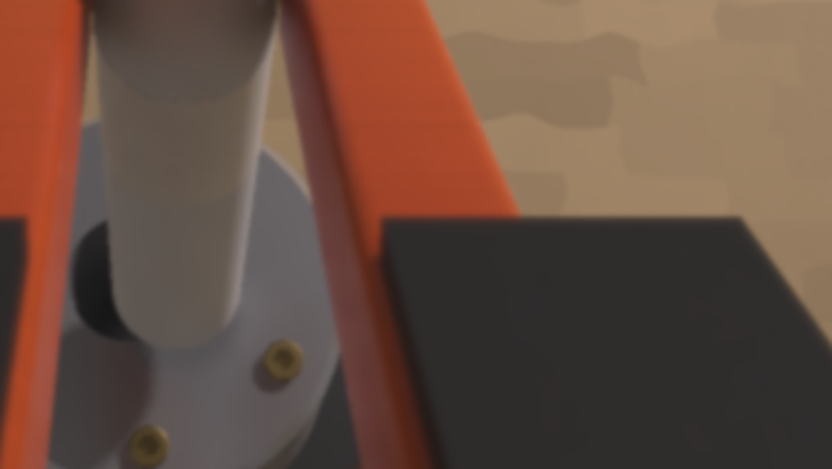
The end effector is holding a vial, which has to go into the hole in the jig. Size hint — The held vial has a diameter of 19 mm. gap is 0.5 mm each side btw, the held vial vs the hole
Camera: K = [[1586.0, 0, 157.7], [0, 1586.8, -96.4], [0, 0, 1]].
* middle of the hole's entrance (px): [129, 277]
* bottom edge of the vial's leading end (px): [176, 345]
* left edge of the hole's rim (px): [66, 277]
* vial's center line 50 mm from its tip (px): [180, 156]
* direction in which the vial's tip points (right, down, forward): [0.00, 0.53, 0.85]
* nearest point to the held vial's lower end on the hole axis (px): [125, 262]
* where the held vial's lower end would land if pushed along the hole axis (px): [178, 302]

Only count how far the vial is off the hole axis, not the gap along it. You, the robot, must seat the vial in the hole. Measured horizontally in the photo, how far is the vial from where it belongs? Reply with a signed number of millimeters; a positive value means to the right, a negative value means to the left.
+8 mm

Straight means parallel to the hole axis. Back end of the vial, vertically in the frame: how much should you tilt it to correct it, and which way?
7.3°, down

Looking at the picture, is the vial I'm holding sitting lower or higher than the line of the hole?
lower

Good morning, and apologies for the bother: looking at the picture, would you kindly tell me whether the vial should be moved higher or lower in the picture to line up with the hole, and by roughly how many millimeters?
Higher, by 4 mm
